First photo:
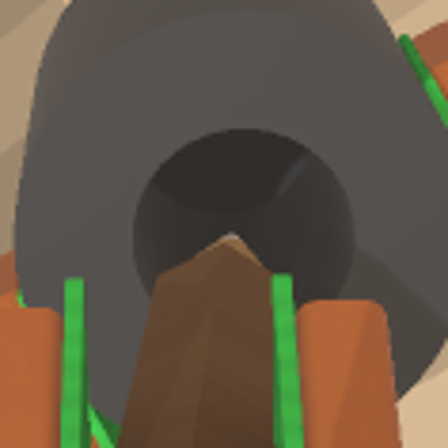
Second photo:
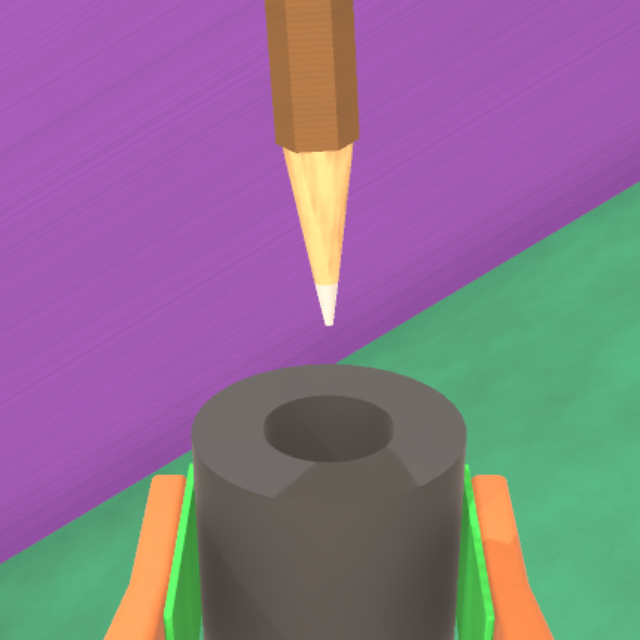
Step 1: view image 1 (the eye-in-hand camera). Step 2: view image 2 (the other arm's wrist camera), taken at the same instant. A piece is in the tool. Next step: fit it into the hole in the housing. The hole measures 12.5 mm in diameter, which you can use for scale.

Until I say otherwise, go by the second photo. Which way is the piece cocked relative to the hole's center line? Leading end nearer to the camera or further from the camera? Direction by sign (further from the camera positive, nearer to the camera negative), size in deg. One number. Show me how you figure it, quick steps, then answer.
Leading end at (329, 324)
20 mm back along its center line: (315, 108)
If it were straight, that would be at (329, 109)
The difference has a component of 1.8 px further from the camera
At about 3.4 px/mm, that's 1.8 / 3.4 = 0.5 mm
Its tail end leans asin(0.5 / 20) = 1° that way, so its leading end points nearer to the camera
=> -1

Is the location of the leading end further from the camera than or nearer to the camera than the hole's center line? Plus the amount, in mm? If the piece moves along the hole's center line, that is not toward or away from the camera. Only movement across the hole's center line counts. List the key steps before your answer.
The second photo: leading end at (329, 324), hole at (328, 427)
The first photo: leading end at (232, 240), hole at (243, 238)
Let g be the gap along the axis, d the offset away from the second photo's camera, and s the offset to the right in the second photo
s ≈ 0.0 mm
In the second photo it looks 9.5 mm out along the axis: 0.86 g + 0.5 d = 9.5
In the first photo it looks 0.0 mm out along the axis: 0.21 g - 0.93 d - 0.3 s = 0.0
Solving: g = 9.8 mm, d = 2.2 mm
=> 2.2 mm further

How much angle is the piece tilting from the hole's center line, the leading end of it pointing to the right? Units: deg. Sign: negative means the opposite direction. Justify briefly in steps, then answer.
Leading end at (329, 324)
20 mm back along its center line: (315, 108)
If it were straight, that would be at (329, 109)
The difference has a component of 13.7 px to the left
At about 11.85 px/mm, that's 13.7 / 11.85 = 1.2 mm
Its tail end leans asin(1.2 / 20) = 3° that way, so its leading end points to the right
=> 3

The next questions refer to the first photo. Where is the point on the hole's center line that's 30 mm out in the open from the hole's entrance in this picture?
(267, 369)

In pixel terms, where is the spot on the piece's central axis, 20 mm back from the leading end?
(219, 329)

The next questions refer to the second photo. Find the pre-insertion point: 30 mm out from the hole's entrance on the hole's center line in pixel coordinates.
(328, 113)

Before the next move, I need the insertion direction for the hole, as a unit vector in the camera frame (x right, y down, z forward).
[0.01, 0.87, 0.49]

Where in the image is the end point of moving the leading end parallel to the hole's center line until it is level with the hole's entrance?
(329, 415)

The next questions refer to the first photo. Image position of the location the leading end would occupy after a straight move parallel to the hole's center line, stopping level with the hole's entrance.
(226, 205)
